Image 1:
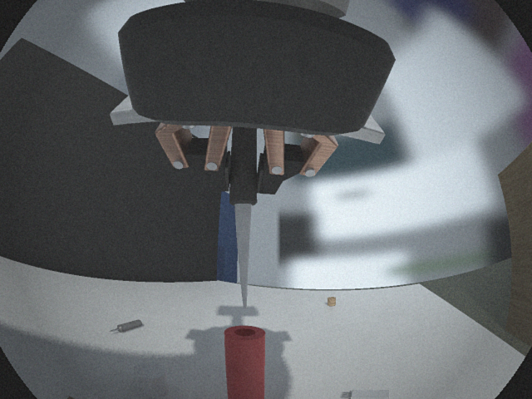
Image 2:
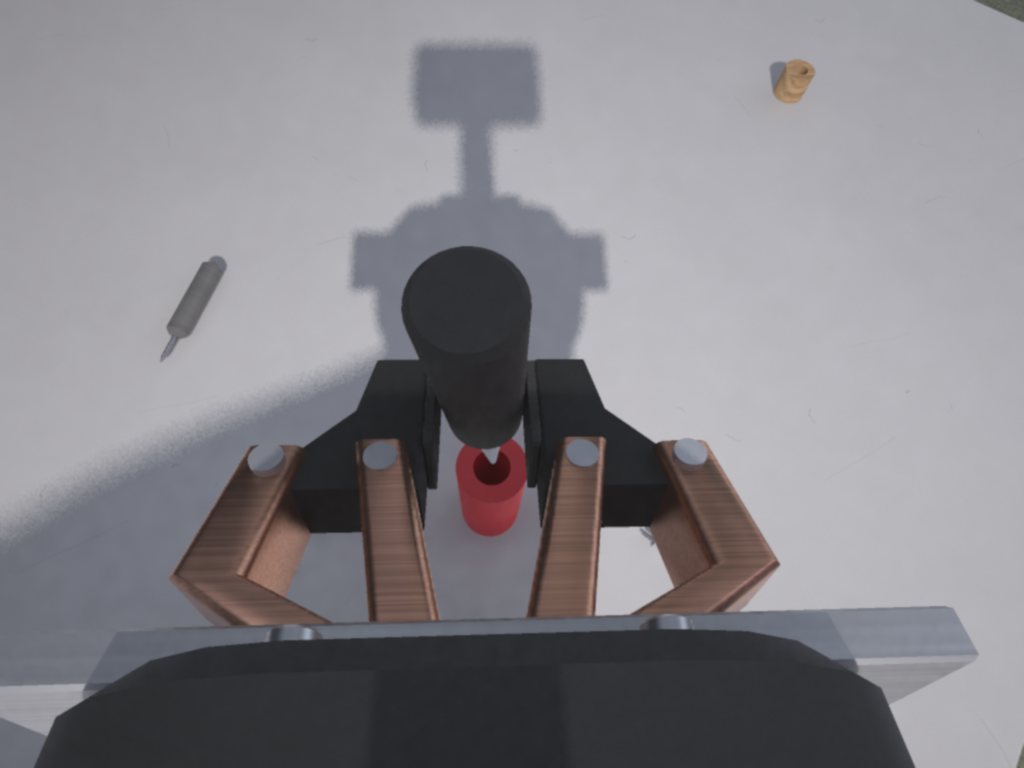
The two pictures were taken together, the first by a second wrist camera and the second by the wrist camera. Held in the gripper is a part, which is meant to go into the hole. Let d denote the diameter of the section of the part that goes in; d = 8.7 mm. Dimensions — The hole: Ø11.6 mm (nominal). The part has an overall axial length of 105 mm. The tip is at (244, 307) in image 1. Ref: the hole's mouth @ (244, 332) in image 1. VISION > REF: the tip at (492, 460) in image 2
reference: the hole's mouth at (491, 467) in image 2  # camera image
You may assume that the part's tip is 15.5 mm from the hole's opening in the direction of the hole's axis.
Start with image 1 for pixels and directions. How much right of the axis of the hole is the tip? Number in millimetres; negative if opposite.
0
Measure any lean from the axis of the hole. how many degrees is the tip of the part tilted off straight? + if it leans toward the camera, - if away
-8°
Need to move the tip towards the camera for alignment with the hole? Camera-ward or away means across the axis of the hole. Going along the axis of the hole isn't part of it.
no
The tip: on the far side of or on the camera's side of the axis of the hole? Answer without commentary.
camera's side
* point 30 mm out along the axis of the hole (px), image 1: (245, 280)
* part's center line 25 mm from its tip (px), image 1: (243, 262)
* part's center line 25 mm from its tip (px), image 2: (490, 443)
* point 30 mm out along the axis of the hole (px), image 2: (493, 434)
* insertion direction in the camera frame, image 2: [-0.04, 0.41, 0.91]
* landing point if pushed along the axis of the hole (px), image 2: (492, 475)
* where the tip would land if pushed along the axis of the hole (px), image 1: (245, 333)
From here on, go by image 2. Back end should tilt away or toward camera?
away
